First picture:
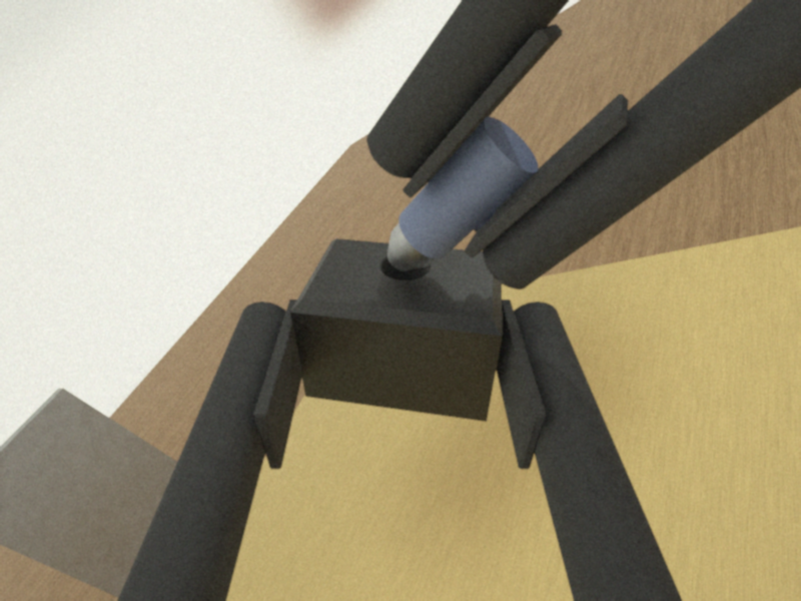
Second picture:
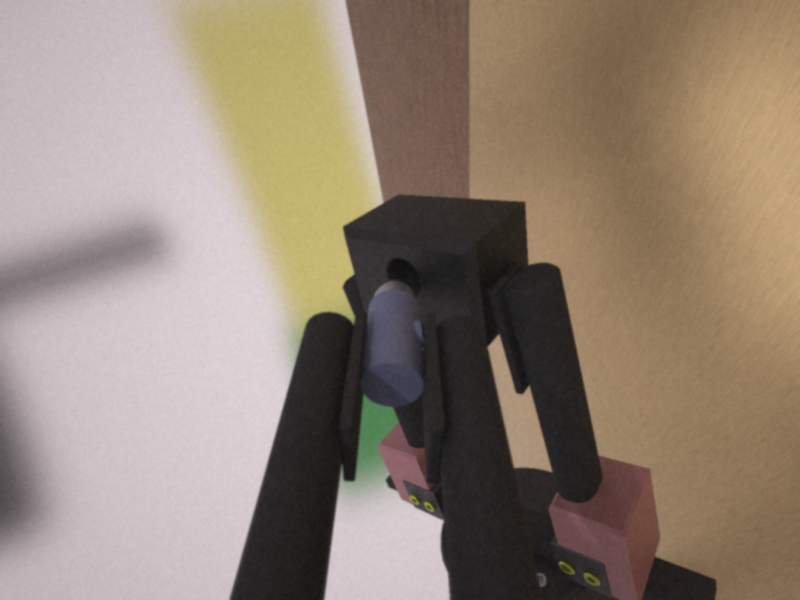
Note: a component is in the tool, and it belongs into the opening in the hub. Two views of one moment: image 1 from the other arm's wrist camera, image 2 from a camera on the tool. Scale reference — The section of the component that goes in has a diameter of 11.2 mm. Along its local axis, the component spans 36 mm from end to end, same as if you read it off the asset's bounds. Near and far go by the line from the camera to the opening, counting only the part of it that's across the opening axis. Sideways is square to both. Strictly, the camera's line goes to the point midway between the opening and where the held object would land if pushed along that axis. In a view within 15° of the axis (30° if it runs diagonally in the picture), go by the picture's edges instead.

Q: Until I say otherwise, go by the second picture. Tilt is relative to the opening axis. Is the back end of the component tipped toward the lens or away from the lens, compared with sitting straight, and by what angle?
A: Toward the lens, 27°

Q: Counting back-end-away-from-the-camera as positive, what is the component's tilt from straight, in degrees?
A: -27 degrees

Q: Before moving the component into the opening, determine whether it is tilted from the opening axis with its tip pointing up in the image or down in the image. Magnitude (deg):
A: 26° up

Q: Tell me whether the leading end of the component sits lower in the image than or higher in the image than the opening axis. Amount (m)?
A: 0.0010 m lower

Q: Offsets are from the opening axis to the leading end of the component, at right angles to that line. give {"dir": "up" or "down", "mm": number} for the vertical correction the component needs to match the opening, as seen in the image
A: {"dir": "up", "mm": 1.0}

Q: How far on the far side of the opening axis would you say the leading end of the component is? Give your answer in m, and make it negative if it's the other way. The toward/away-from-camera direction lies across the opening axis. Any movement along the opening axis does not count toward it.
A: 0.0024

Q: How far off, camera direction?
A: 2.4 mm too far from the camera.
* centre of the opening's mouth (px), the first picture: x=405, y=266
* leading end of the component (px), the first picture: x=398, y=260
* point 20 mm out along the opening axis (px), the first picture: x=405, y=186
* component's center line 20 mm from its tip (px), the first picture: x=453, y=203
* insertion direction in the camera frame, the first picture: [0.00, 0.80, 0.60]
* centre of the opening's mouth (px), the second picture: x=403, y=277
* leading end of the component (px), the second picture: x=395, y=288
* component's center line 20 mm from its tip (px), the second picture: x=393, y=335
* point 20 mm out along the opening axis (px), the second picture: x=355, y=314
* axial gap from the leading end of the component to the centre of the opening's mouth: 0.0029 m
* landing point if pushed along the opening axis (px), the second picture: x=401, y=283
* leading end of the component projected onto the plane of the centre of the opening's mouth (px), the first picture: x=398, y=270

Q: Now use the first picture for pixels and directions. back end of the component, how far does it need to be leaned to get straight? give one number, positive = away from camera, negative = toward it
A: +14°

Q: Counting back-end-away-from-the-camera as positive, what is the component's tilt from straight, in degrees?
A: -14 degrees

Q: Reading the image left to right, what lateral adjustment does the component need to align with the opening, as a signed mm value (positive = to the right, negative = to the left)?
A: +1.6 mm

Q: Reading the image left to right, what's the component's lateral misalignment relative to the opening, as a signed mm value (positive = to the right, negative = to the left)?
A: -1.6 mm
